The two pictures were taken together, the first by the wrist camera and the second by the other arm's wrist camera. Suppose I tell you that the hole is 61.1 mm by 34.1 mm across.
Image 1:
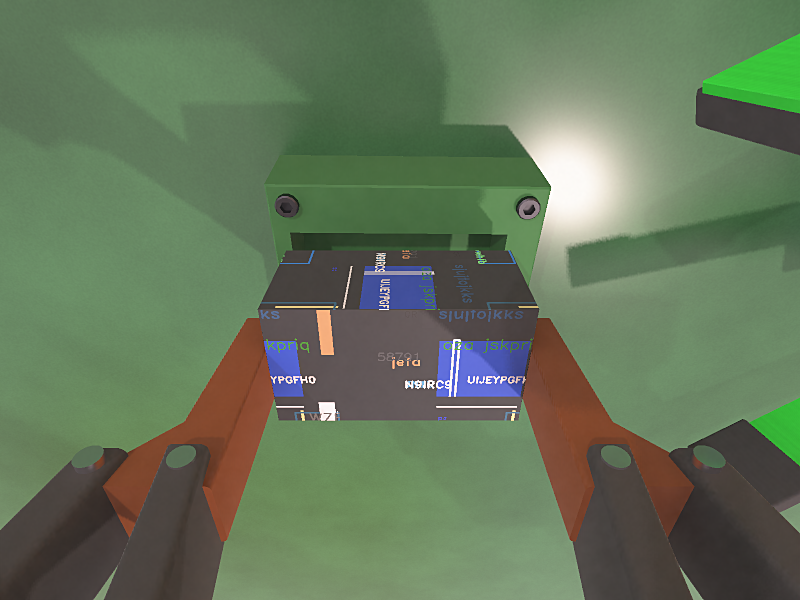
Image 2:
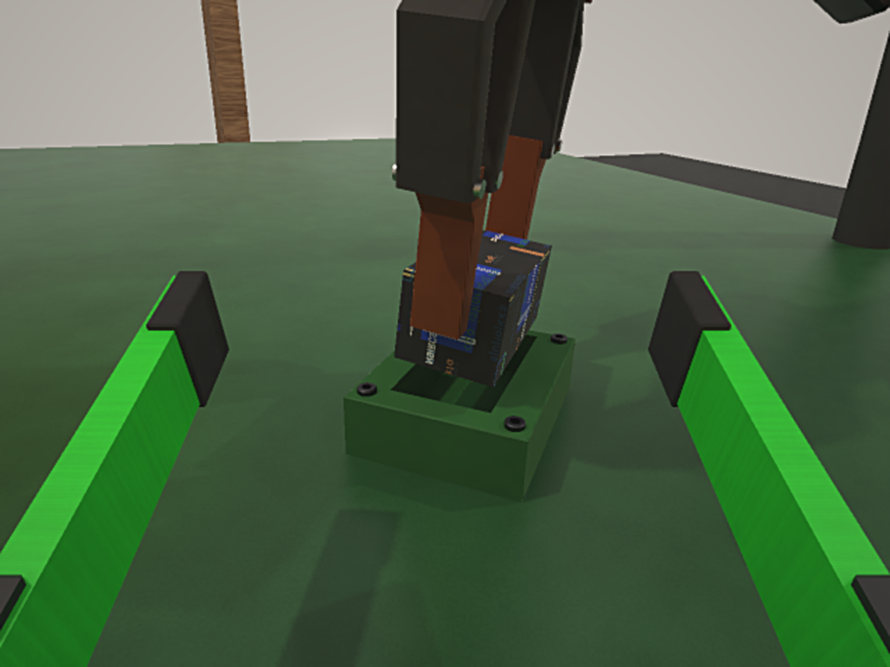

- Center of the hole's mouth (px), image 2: x=470, y=360
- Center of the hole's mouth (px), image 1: x=398, y=283
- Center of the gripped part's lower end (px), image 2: x=472, y=335
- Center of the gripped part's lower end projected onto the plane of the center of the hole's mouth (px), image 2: x=471, y=360
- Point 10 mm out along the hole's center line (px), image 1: x=398, y=303
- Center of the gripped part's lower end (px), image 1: x=398, y=302

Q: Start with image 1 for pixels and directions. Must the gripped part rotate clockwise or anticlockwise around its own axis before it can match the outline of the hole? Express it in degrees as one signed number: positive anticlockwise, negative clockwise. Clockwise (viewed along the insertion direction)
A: -1
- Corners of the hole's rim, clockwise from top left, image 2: x=455, y=321, x=537, y=336, x=490, y=413, x=390, y=390
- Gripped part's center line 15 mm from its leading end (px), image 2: x=478, y=296
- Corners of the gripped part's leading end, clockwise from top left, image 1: x=286, y=250, x=510, y=250, x=496, y=348, x=300, y=348
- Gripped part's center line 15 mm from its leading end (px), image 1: x=398, y=333

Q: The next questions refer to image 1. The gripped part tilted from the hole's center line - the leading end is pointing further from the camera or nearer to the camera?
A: Further

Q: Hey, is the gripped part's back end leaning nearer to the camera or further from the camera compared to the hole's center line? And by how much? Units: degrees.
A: 6° nearer
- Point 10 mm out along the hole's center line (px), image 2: x=472, y=335
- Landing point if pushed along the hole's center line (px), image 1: x=398, y=282

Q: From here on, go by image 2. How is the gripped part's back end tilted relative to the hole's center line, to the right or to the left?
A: Right

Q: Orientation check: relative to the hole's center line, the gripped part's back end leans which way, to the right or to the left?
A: Right
